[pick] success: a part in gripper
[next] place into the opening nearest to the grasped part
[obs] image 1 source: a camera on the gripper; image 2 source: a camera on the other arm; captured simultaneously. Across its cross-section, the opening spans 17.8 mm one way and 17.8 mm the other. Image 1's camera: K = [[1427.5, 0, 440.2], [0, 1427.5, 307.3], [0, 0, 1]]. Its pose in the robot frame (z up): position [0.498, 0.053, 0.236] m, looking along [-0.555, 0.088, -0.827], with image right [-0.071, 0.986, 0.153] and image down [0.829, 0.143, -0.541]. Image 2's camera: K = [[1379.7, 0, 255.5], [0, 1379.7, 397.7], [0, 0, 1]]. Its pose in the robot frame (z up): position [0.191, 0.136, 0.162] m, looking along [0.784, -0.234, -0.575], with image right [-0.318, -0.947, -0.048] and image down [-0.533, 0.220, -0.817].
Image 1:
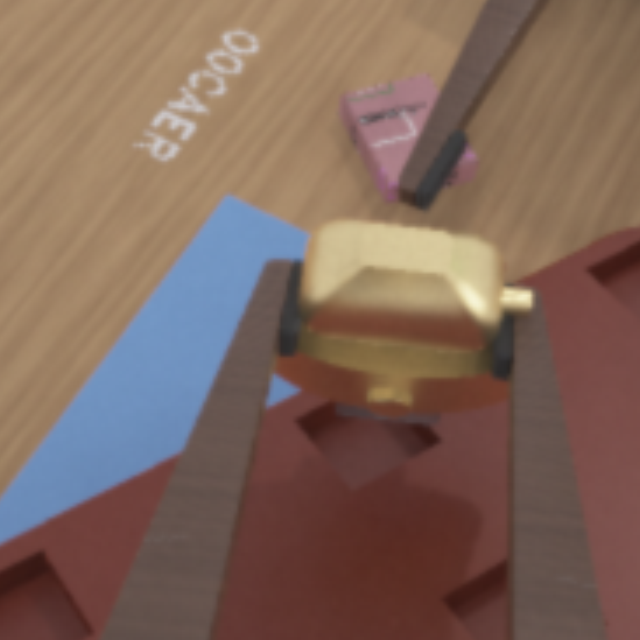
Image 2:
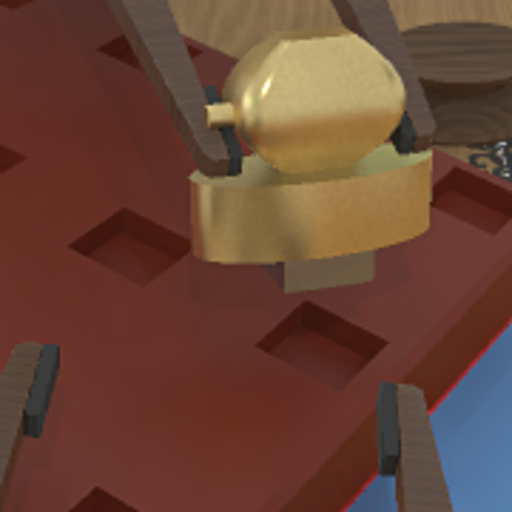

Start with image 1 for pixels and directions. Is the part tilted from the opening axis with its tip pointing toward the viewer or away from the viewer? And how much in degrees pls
16 degrees away

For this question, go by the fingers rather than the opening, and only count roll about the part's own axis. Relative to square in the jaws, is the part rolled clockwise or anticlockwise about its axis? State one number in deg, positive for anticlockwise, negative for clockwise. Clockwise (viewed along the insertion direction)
0

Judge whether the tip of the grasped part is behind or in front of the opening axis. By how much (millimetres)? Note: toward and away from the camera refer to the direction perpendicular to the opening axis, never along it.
1.8 mm in front

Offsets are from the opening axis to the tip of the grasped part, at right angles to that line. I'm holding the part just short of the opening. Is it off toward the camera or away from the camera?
It's off toward the camera.

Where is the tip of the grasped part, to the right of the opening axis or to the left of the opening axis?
right

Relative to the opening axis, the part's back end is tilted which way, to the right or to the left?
right

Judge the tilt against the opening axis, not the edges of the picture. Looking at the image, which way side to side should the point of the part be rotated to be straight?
Right
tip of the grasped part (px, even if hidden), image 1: (392, 375)
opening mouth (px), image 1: (367, 430)
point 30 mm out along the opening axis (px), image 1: (365, 304)
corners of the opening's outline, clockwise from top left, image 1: (293, 419), (382, 373), (443, 441), (352, 491)
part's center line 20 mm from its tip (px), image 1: (398, 318)
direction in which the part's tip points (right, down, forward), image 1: [-0.08, 0.46, 0.89]
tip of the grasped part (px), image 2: (312, 271)
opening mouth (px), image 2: (322, 343)
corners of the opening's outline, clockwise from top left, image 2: (253, 345), (305, 299), (389, 341), (340, 391)
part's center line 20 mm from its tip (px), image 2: (313, 157)
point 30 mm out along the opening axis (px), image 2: (354, 204)
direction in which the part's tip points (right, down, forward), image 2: [0.02, 0.88, 0.47]
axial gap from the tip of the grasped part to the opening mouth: 15.7 mm
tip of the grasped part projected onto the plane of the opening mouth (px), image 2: (297, 341)
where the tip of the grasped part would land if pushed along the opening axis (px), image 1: (392, 438)

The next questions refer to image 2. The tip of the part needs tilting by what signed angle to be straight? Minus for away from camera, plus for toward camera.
-13°

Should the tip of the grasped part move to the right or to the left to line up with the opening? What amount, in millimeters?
4.4 mm right
